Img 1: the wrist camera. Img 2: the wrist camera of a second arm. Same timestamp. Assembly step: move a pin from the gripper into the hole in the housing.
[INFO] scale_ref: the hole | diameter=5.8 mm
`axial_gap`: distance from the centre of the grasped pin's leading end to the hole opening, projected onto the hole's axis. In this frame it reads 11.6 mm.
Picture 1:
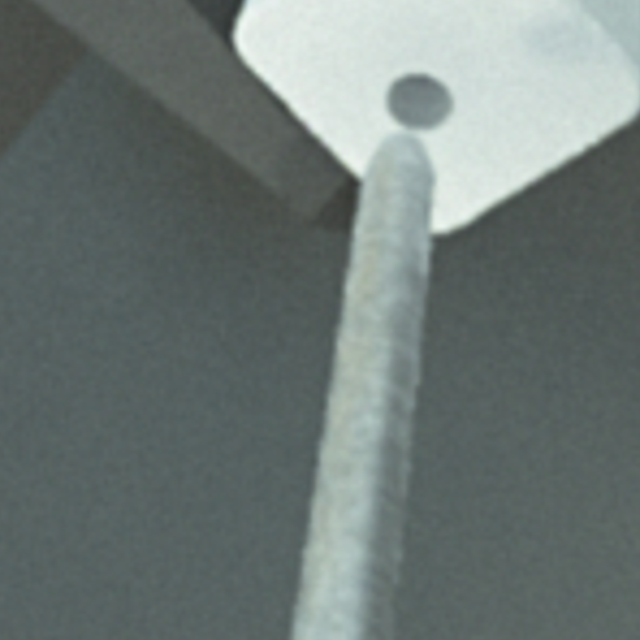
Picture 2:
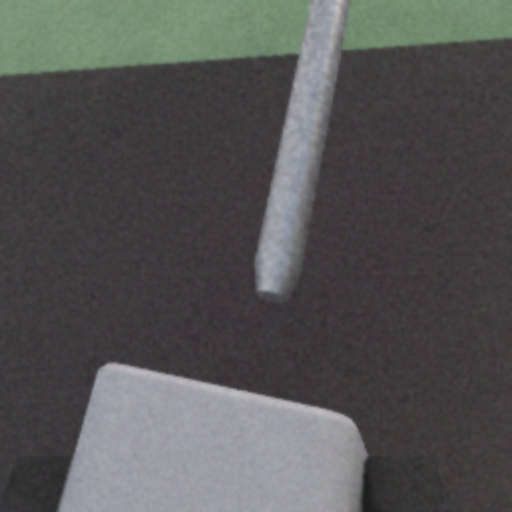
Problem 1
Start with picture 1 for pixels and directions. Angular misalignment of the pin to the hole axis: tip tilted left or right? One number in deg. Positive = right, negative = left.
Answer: -2
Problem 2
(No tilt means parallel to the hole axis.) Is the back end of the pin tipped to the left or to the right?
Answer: right
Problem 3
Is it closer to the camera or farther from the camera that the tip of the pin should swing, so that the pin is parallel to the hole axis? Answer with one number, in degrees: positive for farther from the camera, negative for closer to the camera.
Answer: 2
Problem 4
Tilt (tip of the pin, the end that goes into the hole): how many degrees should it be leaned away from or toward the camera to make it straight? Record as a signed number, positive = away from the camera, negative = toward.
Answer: 2°
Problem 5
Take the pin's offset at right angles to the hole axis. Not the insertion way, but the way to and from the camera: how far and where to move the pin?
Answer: 3.3 mm farther from the camera
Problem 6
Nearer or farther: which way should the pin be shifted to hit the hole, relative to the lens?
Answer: Farther
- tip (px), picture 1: [403, 149]
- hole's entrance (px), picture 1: [419, 102]
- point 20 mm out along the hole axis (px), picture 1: [390, 254]
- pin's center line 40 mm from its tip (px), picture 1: [348, 584]
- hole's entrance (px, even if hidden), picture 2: [274, 417]
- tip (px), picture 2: [271, 296]
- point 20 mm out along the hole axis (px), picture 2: [305, 234]
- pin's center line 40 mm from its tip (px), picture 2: [328, 12]
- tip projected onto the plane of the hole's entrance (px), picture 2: [251, 408]
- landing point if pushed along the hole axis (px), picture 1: [419, 68]
